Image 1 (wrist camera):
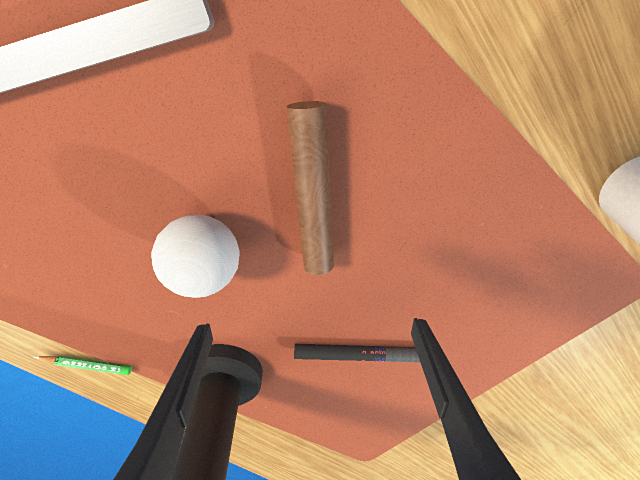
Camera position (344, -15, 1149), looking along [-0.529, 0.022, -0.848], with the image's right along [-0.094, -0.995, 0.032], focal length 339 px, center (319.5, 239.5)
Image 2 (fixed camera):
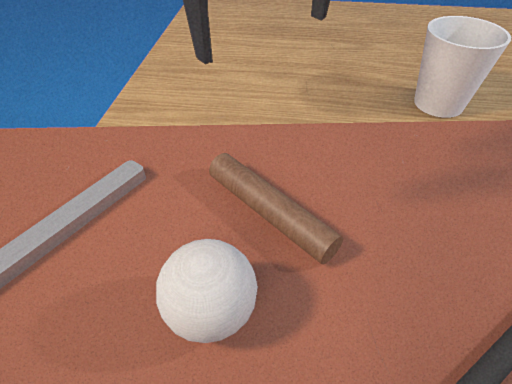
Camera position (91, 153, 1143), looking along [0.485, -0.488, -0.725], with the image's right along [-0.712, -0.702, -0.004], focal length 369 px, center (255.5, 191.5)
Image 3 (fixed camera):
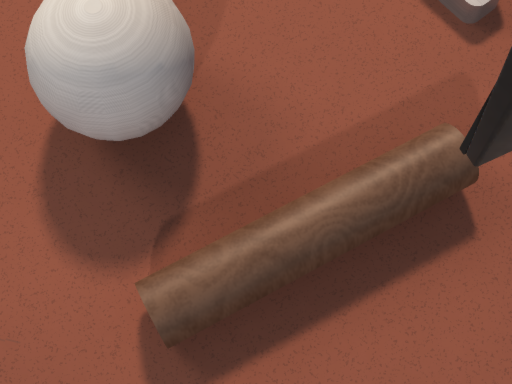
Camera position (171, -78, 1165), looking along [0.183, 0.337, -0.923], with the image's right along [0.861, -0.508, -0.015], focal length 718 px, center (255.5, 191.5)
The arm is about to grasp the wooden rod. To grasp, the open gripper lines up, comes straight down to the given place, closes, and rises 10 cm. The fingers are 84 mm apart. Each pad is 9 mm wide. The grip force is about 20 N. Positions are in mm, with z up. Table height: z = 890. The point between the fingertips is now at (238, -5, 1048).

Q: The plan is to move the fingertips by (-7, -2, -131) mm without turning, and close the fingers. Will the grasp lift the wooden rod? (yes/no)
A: no

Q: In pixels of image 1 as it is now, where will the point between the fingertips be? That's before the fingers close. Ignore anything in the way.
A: (313, 205)

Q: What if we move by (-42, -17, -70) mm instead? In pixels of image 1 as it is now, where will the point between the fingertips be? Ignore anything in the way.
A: (343, 290)

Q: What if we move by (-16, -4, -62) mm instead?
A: (320, 268)

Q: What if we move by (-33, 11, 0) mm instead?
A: (296, 379)

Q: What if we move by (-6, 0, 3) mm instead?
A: (314, 343)
